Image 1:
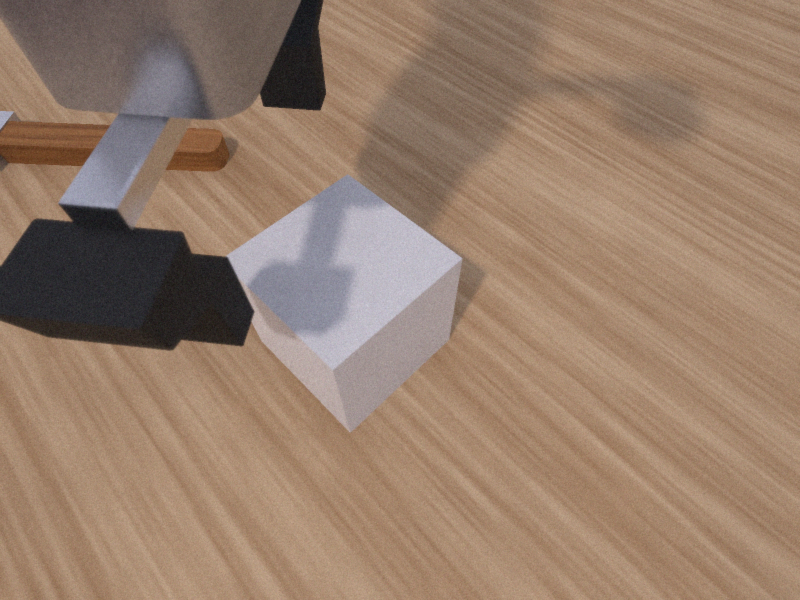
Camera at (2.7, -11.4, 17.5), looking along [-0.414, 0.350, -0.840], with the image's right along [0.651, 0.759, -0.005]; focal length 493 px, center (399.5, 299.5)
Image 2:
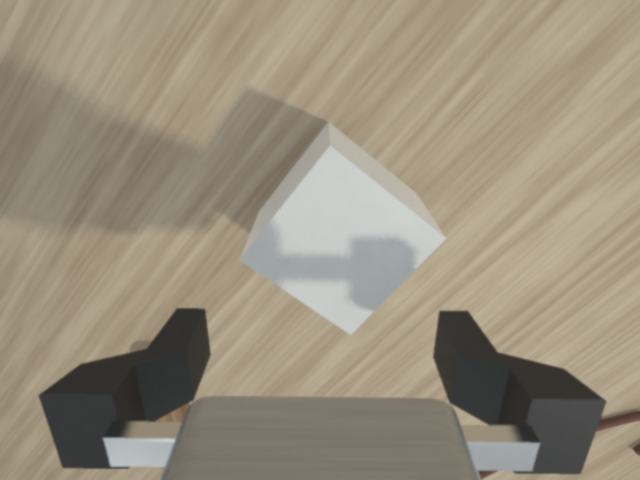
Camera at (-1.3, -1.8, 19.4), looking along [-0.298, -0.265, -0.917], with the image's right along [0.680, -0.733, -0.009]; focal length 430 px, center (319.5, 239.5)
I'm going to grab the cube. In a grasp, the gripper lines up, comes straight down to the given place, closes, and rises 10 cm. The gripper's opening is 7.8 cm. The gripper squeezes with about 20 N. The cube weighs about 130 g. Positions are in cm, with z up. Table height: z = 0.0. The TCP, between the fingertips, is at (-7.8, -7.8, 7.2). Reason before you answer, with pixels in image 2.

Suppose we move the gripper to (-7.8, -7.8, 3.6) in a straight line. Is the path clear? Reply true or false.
Path of the gripper's tip: (321, 333) to (322, 282)
Height above the table: 7.2 cm to 3.6 cm
Nothing is in the way.
Answer: true
